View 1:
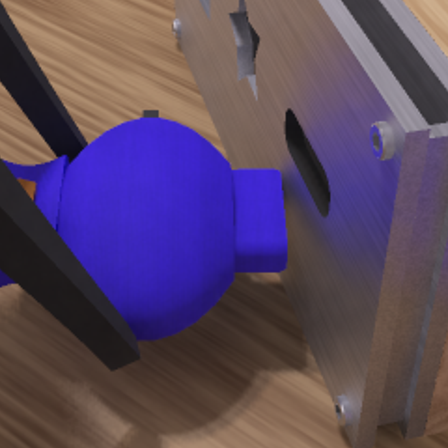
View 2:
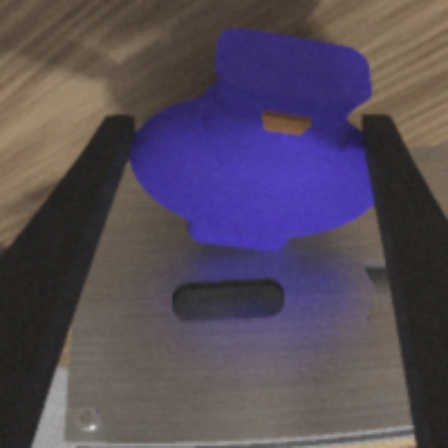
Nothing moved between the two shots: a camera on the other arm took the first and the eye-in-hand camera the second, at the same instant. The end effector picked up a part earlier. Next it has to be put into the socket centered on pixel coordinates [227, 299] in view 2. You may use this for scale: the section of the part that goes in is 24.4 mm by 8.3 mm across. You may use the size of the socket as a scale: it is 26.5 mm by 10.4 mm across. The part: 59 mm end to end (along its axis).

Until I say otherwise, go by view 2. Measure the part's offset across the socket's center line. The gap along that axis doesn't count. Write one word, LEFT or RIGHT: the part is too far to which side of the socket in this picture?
RIGHT

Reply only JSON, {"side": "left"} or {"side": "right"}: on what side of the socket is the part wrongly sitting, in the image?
{"side": "right"}

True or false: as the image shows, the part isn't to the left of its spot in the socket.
True

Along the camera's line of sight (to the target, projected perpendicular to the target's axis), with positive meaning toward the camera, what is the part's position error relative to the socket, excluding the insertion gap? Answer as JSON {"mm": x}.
{"mm": -16.3}

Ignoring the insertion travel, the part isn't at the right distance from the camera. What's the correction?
Bring it closer to the camera.

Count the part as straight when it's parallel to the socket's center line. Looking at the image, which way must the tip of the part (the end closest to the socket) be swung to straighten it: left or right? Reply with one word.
right

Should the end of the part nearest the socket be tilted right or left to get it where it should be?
right

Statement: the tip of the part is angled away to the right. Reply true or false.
false

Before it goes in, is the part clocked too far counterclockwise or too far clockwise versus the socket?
clockwise

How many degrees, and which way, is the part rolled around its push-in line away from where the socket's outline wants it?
4° clockwise.

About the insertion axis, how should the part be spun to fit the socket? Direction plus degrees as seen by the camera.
CCW 4°
